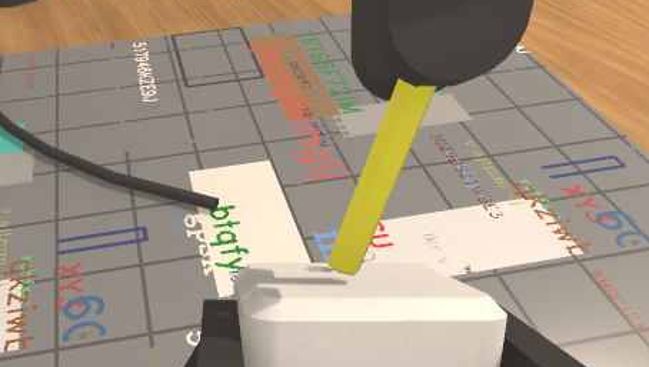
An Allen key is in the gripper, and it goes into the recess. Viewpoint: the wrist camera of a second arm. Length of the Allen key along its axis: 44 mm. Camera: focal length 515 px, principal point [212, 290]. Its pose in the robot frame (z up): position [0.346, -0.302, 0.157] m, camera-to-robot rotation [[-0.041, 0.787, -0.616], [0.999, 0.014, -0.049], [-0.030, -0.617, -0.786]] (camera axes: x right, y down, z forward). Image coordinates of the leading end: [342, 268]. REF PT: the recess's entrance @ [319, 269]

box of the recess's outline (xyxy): [303, 266, 334, 272]
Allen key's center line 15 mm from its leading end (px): [386, 160]
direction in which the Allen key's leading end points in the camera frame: [-0.24, 0.86, 0.46]
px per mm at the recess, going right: 6.7
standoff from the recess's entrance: 1.9 mm
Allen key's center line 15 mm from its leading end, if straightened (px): [349, 153]
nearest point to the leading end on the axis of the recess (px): [319, 257]
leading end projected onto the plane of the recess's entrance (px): [341, 282]
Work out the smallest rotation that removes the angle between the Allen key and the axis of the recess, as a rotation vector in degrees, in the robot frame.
[11, -13, 9]
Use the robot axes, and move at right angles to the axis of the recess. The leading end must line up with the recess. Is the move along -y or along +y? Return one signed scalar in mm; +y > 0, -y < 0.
-1.7
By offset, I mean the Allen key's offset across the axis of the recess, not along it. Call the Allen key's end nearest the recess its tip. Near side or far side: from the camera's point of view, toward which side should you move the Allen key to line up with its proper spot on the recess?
Far side
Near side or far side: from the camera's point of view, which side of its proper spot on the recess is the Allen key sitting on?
Near side
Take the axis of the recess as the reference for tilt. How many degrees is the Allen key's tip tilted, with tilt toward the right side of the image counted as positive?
-17°
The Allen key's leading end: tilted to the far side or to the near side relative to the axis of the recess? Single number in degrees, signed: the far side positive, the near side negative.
11
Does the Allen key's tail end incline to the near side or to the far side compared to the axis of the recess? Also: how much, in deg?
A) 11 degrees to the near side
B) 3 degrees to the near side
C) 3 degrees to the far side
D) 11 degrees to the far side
A
